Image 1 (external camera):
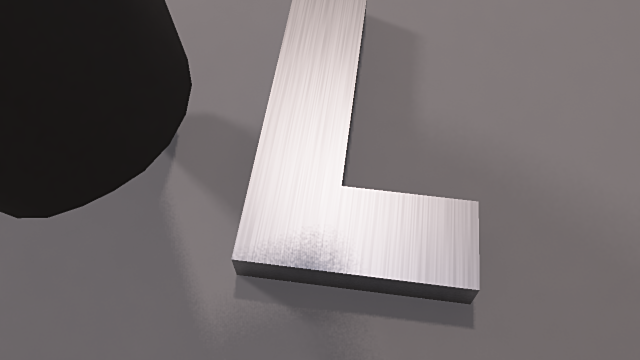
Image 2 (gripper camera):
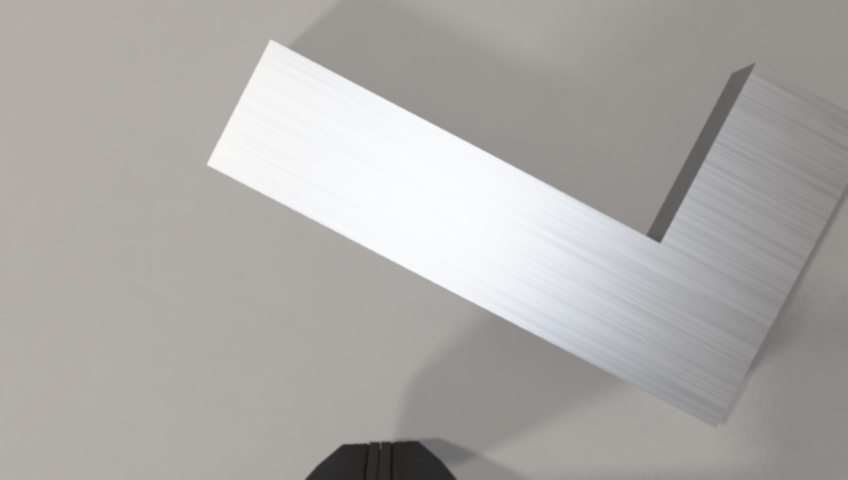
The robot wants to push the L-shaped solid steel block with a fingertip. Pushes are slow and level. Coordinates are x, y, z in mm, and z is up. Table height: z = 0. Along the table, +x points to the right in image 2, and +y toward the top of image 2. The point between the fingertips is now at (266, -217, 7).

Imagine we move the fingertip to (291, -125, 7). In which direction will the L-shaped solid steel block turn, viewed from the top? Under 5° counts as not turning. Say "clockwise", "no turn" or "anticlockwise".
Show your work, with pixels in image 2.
The push goes from (382, 473) to (494, 51).
In image 2, it goes mostly up.
The center of mass is at (561, 222).
The push's line passes left of the center of mass.
Pushing up, left of the center of mass, turns it clockwise.
Answer: clockwise

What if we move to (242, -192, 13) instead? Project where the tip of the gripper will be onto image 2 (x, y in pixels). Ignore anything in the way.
(265, 367)
